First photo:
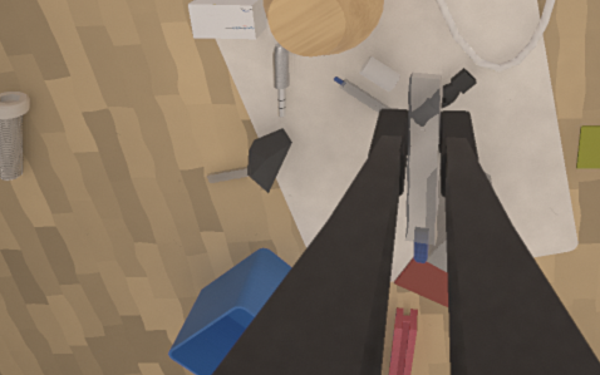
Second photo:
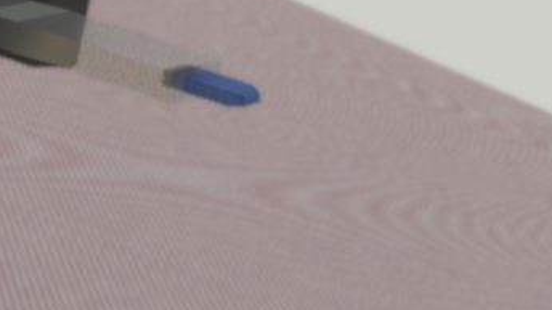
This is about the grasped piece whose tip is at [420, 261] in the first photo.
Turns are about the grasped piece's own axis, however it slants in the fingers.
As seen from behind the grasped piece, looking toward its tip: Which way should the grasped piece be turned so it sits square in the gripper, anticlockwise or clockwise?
anticlockwise
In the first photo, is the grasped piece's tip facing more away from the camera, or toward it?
away
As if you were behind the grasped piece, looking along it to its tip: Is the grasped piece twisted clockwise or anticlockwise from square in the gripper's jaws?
clockwise
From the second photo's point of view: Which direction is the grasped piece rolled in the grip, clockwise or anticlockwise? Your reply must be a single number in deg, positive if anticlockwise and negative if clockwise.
10
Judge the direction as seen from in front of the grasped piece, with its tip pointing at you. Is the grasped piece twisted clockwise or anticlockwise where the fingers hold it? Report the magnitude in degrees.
10 deg anticlockwise
